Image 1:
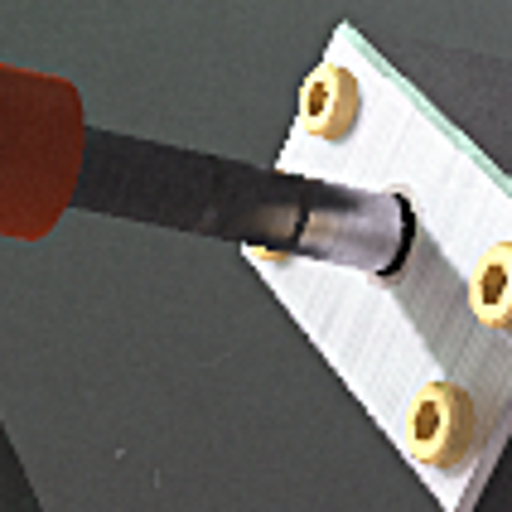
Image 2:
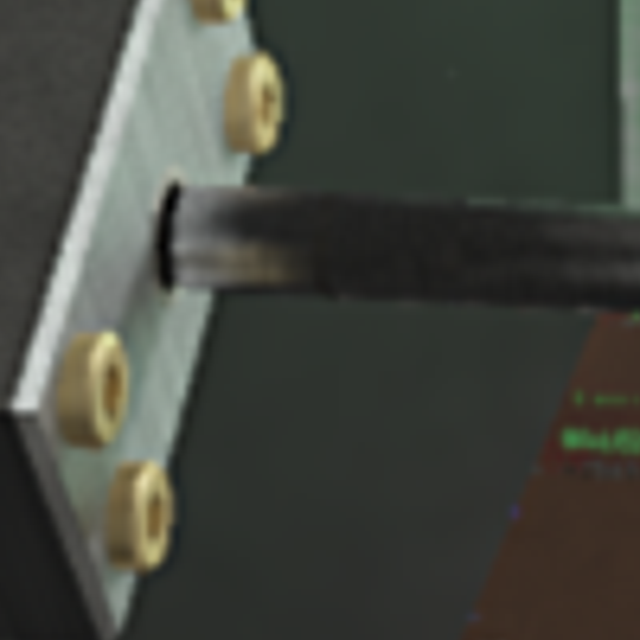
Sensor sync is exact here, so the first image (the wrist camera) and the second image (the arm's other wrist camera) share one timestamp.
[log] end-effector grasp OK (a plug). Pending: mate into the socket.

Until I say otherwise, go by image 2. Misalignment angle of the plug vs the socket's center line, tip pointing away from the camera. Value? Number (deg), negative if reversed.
0
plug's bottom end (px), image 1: x=388, y=235
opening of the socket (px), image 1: x=390, y=235
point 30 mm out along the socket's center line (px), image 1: x=46, y=160
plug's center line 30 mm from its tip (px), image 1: x=44, y=158
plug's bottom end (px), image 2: x=173, y=236
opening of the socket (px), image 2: x=171, y=236
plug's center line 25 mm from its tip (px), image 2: x=595, y=258
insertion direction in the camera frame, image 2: [-1.00, -0.05, 0.03]
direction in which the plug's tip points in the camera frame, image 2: [-1.00, -0.05, 0.03]
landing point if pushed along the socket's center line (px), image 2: x=171, y=236
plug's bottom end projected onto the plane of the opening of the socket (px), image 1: x=390, y=235
